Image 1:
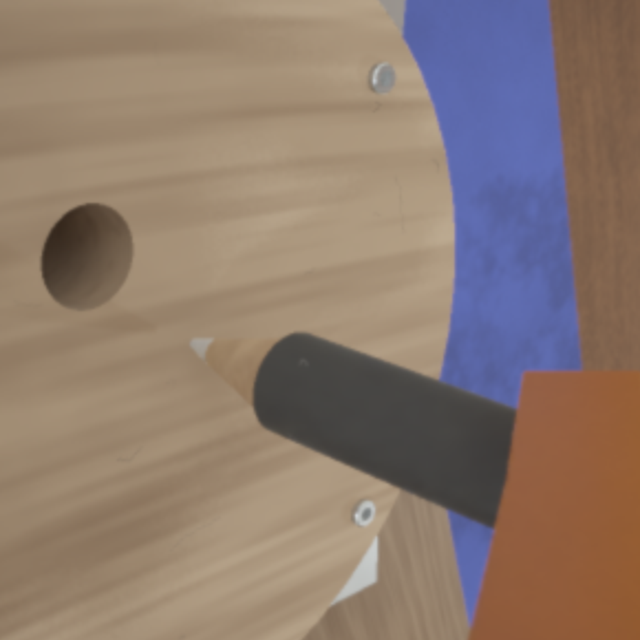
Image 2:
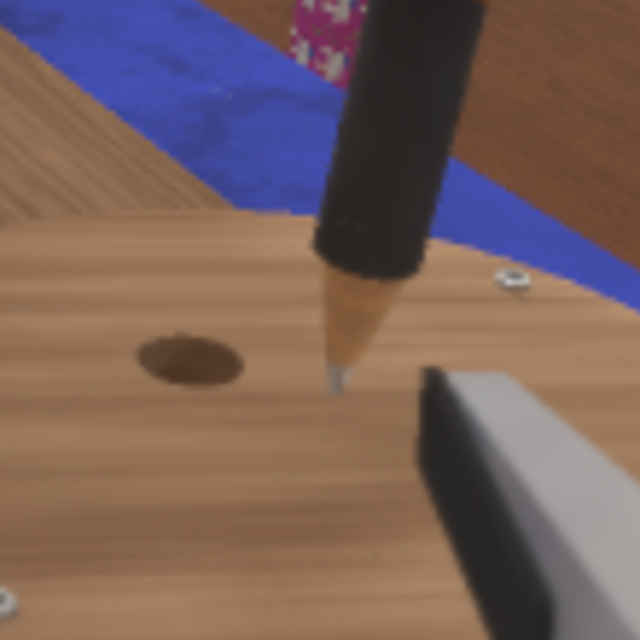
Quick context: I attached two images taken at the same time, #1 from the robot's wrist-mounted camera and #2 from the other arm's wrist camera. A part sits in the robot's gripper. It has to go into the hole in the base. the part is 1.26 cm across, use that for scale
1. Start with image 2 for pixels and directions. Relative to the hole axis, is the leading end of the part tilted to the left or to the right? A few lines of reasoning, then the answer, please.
Leading end at (333, 393)
30 mm back along its center line: (389, 161)
If it were straight, that would be at (367, 156)
The difference has a component of 22.6 px to the right
At about 9.15 px/mm, that's 22.6 / 9.15 = 2.5 mm
Its rear end leans asin(2.5 / 30) = 5° that way, so its leading end points to the left
Answer: left
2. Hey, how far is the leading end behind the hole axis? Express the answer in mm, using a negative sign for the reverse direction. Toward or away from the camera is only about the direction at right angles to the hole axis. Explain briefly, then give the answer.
Image 2: leading end at (333, 393), hole at (190, 360)
Image 1: leading end at (193, 343), hole at (88, 257)
Let g be the gap along the axis, d the offset away from image 2's camera, and s the offset to the right in image 2
s ≈ 17.2 mm
In image 2 it looks -1.9 mm out along the axis: 0.89 g + 0.46 d - 0.02 s = -1.9
In image 1 it looks 6.0 mm across the axis (down is positive): -0.99 d - 0.14 s = 6.0
Solving: g = 2.6 mm, d = -8.5 mm
Answer: -8.5
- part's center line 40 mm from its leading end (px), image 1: (432, 439)
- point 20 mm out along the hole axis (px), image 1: (179, 289)
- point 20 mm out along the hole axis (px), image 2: (206, 210)
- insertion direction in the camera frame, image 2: [-0.07, 0.90, 0.42]
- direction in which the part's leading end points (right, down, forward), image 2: [-0.14, 0.88, 0.44]
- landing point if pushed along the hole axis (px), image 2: (330, 413)
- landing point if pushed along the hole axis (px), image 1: (182, 338)
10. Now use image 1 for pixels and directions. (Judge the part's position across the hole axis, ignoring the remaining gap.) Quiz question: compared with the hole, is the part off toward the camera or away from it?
Away from it
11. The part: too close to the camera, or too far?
Too far
